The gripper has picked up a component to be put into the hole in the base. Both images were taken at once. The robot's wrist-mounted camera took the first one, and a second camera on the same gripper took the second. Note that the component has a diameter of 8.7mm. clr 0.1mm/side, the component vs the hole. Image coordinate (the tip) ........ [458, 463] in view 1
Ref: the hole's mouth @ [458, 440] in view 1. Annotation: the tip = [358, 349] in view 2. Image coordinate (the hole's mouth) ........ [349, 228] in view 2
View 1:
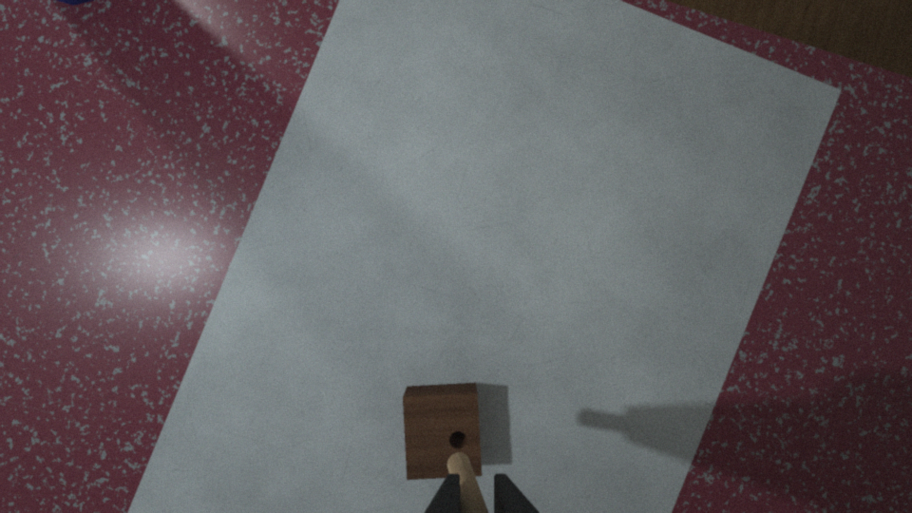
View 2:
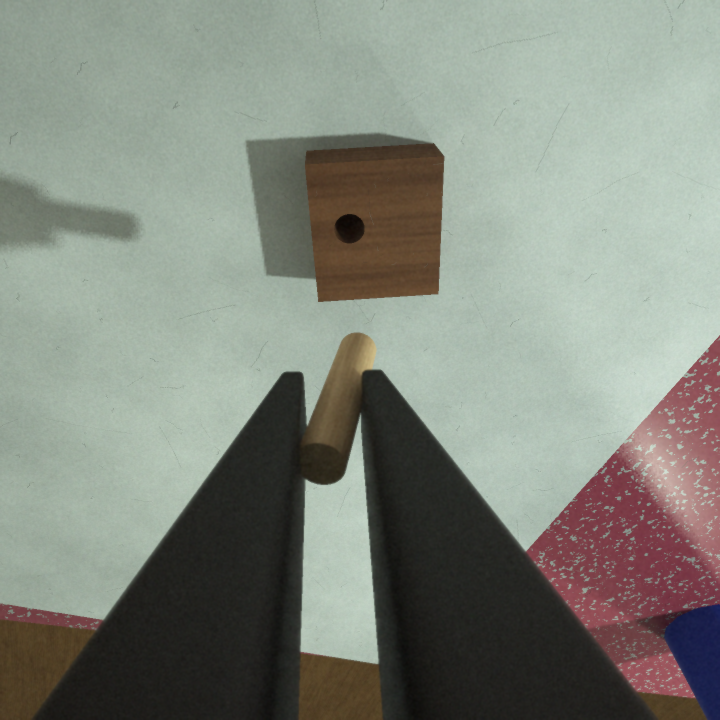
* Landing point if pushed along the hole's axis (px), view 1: [457, 414]
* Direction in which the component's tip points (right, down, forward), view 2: [0.14, -0.46, 0.88]
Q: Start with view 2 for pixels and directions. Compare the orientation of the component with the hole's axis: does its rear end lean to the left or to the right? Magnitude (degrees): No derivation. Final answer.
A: 10.8° left
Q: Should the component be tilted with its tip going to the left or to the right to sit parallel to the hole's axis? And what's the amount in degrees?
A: 10.8° left
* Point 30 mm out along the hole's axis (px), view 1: [458, 474]
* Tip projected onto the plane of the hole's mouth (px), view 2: [350, 269]
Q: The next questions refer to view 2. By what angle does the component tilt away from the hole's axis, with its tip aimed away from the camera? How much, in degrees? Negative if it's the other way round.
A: +7.0
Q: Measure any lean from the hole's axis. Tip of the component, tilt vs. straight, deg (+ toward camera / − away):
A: -7.0°
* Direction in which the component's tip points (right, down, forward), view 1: [-0.20, -0.09, 0.98]
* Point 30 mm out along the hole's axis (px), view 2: [354, 271]
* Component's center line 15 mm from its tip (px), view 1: [466, 490]
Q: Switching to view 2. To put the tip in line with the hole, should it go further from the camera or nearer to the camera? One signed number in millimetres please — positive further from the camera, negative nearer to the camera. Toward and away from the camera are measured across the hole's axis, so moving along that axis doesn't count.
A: -12.9
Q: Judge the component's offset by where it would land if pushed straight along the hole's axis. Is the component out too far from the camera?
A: Yes
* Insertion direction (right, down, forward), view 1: [0.00, 0.01, 1.00]
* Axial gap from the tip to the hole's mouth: 45.1 mm
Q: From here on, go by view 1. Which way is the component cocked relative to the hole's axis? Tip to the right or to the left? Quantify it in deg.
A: 11.3° left
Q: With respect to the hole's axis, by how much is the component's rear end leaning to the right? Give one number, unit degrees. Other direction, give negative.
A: +11.3
